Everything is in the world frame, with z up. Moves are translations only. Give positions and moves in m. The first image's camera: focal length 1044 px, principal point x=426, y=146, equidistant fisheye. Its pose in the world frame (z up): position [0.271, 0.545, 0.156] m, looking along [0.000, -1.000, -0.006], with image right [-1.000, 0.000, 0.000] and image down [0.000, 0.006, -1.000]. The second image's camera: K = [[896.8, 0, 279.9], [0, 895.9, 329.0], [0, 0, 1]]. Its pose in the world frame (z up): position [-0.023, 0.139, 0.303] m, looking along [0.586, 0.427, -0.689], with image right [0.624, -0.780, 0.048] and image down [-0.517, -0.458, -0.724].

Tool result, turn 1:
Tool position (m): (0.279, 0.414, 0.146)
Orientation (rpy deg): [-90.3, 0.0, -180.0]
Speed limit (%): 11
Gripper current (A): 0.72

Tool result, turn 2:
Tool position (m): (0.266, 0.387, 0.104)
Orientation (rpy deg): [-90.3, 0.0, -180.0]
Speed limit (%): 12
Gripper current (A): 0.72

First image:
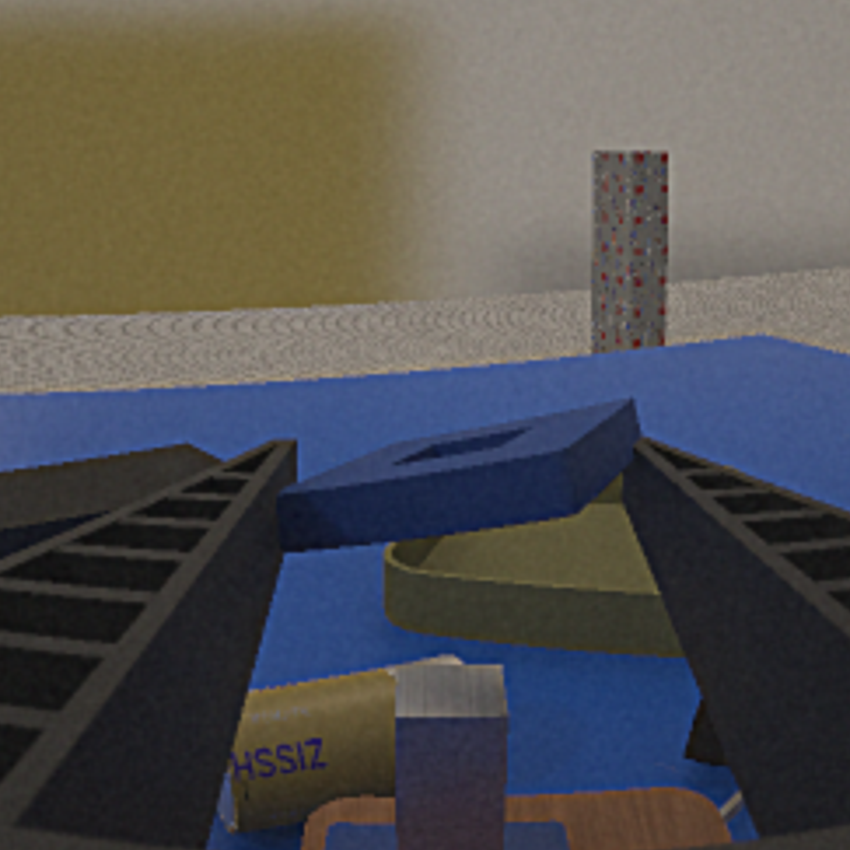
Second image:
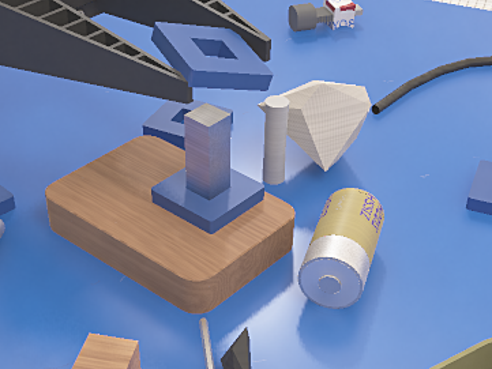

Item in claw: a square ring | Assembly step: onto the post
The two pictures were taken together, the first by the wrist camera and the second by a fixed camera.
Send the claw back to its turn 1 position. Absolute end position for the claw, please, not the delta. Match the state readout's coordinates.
(0.279, 0.414, 0.146)
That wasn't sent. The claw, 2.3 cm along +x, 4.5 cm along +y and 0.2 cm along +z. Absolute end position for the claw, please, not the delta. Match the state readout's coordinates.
(0.289, 0.432, 0.106)
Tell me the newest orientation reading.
[-90.3, 0.0, -180.0]
